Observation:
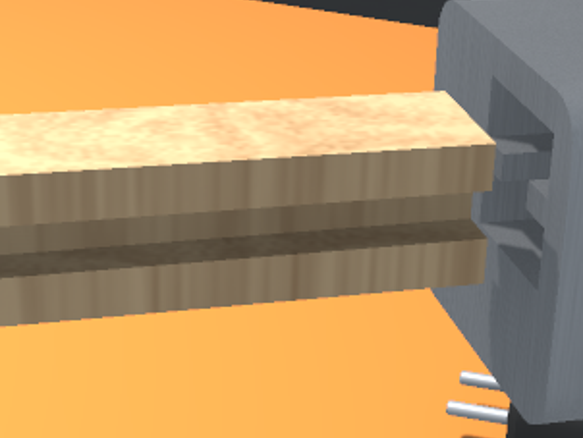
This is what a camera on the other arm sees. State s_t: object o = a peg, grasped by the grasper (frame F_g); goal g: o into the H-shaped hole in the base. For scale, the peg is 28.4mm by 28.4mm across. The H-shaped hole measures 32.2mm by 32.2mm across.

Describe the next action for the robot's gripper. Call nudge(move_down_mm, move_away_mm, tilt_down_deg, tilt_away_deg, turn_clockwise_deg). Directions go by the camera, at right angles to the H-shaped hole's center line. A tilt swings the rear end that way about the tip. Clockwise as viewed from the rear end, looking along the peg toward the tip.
nudge(-0.2, -0.1, 0, 0, 0)
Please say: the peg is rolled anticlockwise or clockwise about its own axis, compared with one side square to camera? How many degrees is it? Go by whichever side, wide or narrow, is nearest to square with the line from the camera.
24 degrees clockwise
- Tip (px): [463, 185]
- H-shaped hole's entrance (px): [514, 181]
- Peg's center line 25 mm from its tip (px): [338, 194]
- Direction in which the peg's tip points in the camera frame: [0.95, -0.08, 0.29]
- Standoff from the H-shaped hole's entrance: 10.4 mm
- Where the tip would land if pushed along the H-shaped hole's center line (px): [514, 181]
